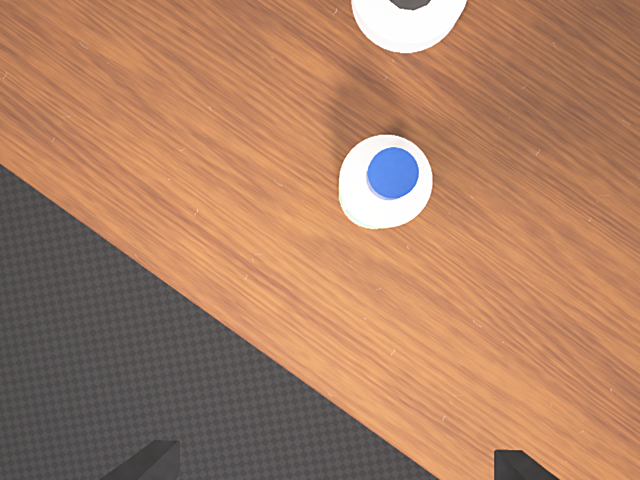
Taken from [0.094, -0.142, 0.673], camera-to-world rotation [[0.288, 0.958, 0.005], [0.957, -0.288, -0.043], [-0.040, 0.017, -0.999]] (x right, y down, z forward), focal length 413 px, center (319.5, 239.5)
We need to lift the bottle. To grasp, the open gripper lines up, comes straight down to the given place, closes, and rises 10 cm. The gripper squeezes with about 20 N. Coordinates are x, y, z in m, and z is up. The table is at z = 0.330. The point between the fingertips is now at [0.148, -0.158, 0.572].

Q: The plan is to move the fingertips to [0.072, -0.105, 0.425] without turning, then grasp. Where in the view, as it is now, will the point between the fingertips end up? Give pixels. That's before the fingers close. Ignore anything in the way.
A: [385, 179]

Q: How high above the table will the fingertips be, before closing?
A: 0.095 m

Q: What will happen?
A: It's held firmly, and lifts cleanly.
